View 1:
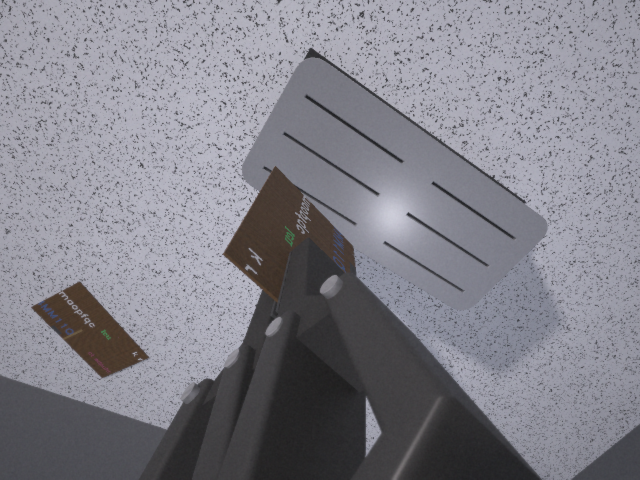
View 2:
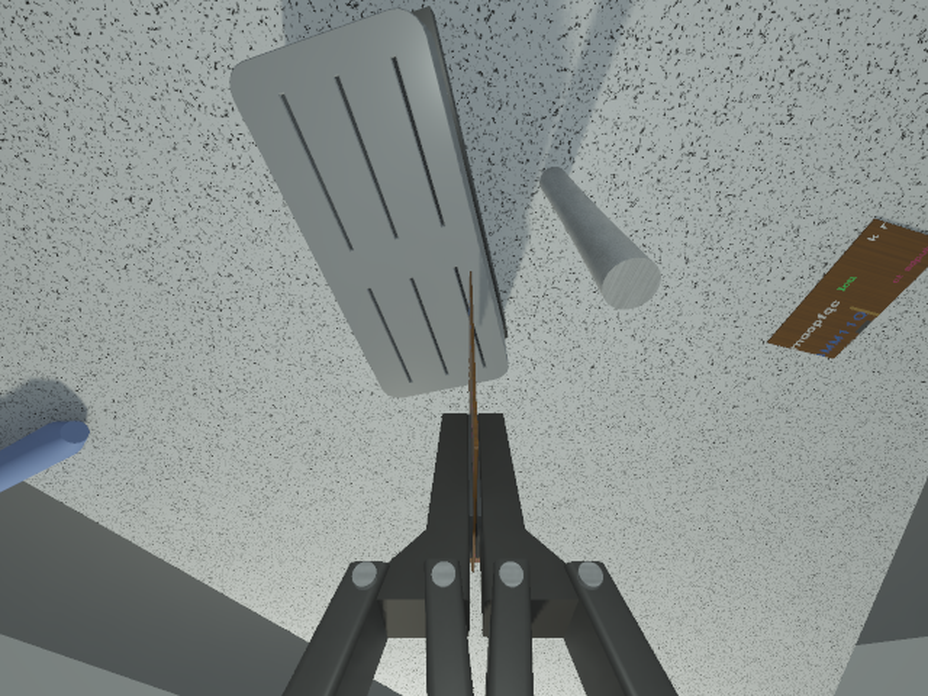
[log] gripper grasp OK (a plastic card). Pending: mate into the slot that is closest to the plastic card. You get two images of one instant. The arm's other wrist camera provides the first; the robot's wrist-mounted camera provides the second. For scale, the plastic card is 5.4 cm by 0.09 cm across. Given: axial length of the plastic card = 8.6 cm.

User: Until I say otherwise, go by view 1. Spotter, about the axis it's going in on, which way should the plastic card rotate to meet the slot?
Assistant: Counterclockwise

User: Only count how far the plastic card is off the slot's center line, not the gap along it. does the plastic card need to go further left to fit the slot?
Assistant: yes

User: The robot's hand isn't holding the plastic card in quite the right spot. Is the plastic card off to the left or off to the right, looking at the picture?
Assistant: It's off to the right.

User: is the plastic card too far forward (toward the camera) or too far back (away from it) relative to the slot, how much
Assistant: too far back, 1.2 mm
